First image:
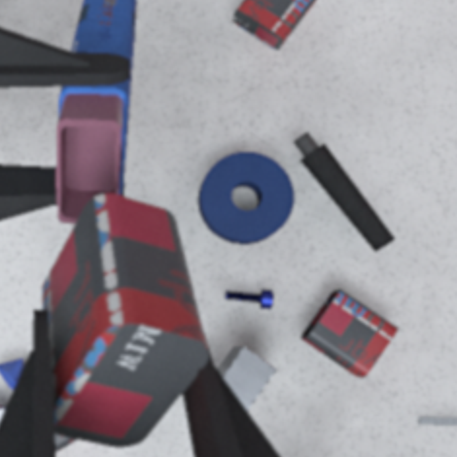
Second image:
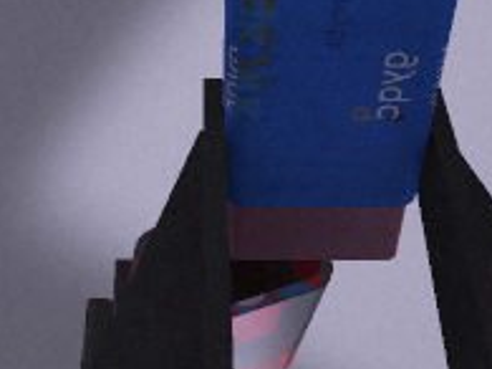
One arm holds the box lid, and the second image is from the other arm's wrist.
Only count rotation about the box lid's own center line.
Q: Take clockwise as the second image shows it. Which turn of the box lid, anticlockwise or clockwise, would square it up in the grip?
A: Clockwise
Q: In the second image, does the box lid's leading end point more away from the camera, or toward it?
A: Toward
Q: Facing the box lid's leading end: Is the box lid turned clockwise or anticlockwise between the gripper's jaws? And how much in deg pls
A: Anticlockwise, 20 degrees
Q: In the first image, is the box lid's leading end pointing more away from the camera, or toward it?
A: Away
